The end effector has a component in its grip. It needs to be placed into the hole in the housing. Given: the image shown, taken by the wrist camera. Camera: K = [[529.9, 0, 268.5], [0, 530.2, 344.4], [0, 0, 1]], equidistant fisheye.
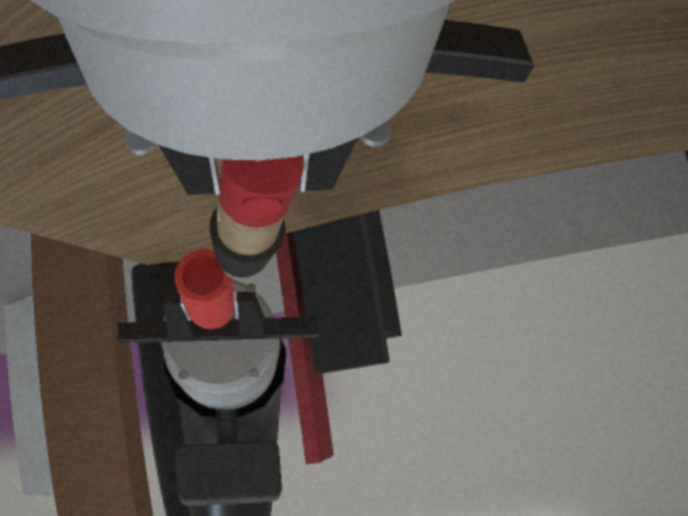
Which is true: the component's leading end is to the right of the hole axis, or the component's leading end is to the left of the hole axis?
right
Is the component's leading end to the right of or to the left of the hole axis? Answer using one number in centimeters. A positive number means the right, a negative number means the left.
1.31
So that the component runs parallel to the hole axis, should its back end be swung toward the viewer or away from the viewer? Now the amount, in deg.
1 degree away
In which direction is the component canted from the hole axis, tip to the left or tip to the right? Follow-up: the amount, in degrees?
6 degrees left
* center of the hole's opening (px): x=203, y=274
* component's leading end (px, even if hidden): x=239, y=262
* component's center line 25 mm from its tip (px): x=246, y=232
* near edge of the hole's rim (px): x=206, y=294
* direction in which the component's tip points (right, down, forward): [-0.14, 0.21, 0.97]
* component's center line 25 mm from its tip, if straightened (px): x=237, y=232
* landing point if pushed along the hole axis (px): x=239, y=266
